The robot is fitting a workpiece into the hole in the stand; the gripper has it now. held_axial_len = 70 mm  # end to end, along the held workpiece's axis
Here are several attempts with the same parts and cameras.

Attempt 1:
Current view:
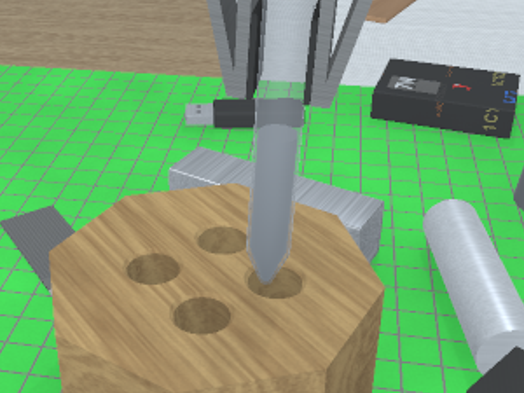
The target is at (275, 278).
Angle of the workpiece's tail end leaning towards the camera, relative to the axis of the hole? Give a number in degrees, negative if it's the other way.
0

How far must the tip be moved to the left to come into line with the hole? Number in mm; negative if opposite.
-2

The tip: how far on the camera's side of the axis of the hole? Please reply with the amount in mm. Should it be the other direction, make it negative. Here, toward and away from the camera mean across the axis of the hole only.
+3

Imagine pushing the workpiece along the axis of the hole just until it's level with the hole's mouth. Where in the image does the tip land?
(265, 285)

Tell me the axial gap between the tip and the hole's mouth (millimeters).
1 mm

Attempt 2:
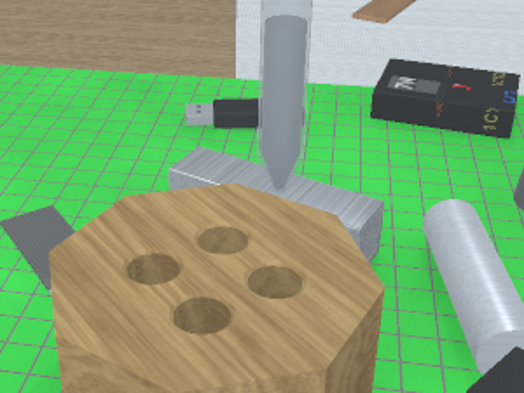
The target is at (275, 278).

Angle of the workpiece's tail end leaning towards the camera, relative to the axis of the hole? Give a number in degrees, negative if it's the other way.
0

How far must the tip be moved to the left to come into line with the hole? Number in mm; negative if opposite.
0

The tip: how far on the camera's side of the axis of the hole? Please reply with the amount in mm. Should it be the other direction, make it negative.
0

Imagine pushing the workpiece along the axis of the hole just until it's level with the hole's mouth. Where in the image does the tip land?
(275, 278)

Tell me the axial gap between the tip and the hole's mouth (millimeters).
25 mm

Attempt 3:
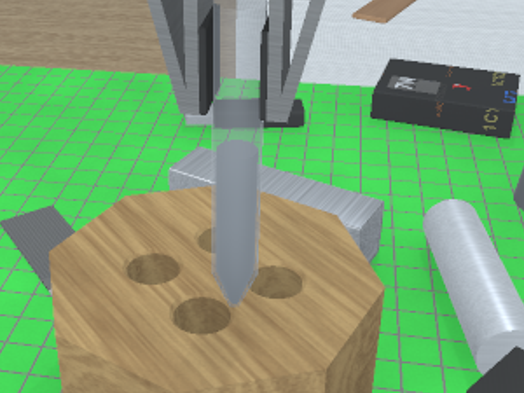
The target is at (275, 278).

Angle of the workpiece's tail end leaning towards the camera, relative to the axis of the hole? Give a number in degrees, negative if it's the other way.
-1

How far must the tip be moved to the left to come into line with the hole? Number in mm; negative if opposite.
-9

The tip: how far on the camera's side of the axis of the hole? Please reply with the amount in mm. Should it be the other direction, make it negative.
+12

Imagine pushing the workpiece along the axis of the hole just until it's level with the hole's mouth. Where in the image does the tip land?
(234, 310)

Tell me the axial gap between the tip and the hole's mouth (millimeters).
2 mm

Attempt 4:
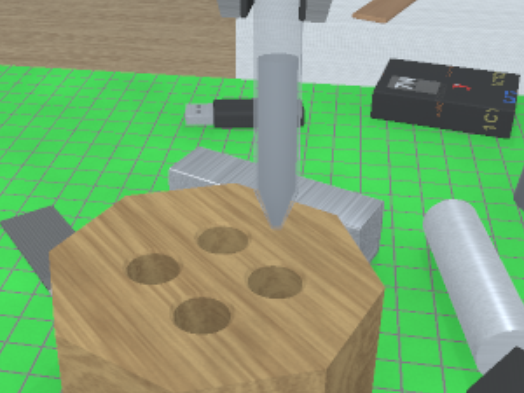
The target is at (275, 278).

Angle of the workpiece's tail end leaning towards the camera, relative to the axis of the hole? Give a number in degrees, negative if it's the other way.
-9

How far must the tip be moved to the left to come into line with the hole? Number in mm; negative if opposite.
0

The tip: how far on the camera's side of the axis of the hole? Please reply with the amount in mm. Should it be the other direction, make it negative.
+2

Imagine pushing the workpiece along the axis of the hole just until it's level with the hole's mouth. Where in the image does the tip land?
(273, 283)

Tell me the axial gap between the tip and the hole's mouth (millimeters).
16 mm

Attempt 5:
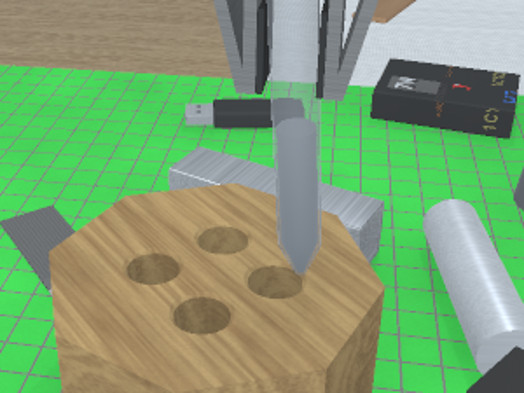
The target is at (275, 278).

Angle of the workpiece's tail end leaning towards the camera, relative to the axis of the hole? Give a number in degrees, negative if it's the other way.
+3

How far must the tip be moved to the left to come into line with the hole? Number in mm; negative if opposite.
+6

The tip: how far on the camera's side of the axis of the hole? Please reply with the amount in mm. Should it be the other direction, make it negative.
0

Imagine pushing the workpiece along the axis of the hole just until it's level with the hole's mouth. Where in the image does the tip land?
(299, 280)

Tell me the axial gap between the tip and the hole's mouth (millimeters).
2 mm

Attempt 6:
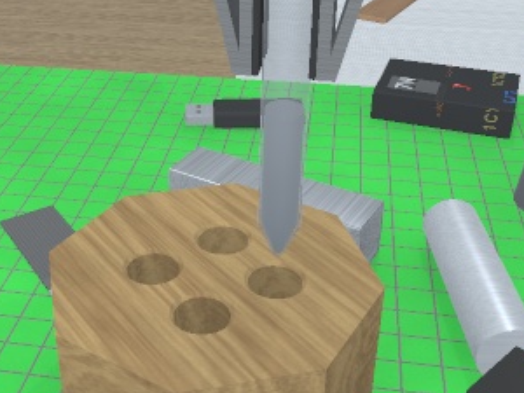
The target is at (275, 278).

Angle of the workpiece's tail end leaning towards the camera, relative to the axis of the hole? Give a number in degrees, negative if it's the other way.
+4

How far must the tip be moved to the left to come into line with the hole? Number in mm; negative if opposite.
0

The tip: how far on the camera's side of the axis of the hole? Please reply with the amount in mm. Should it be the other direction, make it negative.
-4

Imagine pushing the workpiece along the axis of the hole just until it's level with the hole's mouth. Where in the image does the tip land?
(277, 269)

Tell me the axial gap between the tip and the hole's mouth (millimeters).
5 mm

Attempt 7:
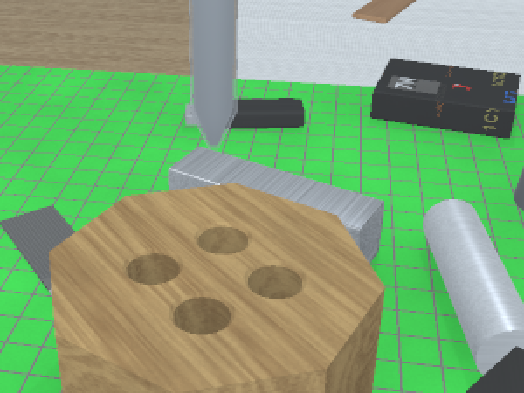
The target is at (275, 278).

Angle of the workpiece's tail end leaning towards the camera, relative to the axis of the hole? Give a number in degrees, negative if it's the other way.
0

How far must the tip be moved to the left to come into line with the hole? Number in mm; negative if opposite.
-15

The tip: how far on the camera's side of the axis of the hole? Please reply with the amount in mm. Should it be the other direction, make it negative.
-4

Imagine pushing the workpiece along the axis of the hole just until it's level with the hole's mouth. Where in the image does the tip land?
(214, 266)

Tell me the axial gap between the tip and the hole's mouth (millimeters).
33 mm

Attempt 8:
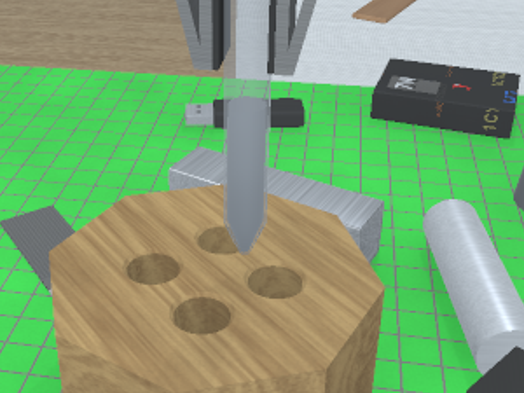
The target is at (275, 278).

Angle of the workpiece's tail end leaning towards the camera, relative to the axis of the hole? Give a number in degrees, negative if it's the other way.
0

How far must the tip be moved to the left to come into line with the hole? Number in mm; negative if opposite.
-8

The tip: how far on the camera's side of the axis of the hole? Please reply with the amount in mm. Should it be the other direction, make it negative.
-4

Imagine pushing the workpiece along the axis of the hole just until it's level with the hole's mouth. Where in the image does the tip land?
(244, 266)

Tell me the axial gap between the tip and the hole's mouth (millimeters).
4 mm
